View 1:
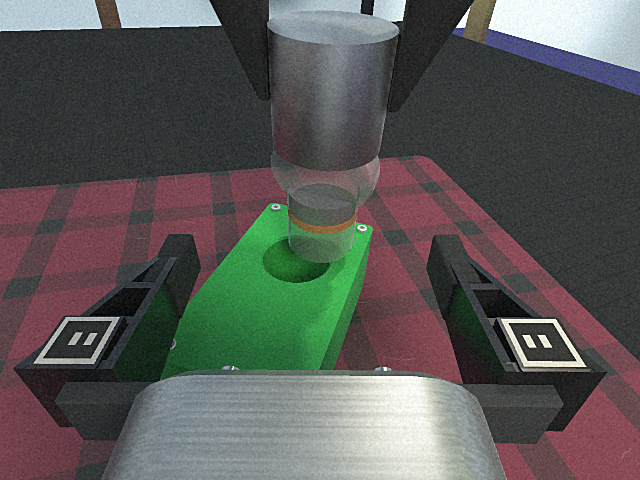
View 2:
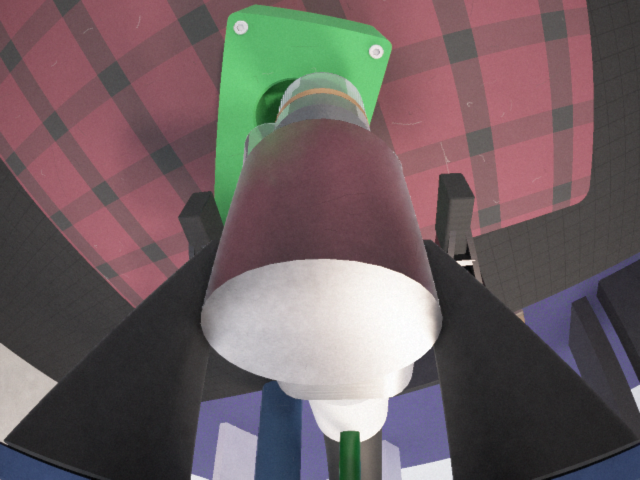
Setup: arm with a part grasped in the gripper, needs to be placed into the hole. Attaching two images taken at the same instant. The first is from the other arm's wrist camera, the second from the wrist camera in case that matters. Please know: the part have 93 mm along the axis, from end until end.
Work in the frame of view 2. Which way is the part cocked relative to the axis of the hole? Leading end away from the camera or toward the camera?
Toward
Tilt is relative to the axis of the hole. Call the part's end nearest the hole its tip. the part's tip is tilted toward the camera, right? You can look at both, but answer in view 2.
yes
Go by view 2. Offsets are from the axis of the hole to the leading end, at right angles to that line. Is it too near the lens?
Yes
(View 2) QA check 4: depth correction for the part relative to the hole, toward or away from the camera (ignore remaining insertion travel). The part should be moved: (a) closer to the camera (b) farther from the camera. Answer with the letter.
b
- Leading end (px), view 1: (320, 241)
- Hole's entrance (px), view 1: (296, 257)
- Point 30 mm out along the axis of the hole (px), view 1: (297, 205)
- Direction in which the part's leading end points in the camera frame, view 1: [-0.04, 0.75, 0.66]
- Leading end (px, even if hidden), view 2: (321, 109)
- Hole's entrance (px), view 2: (295, 118)
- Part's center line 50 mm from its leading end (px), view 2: (321, 188)
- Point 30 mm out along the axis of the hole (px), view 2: (289, 152)
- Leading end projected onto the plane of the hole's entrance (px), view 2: (321, 103)
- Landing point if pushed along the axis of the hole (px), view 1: (319, 251)
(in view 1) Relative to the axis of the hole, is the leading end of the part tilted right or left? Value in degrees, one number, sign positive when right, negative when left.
1
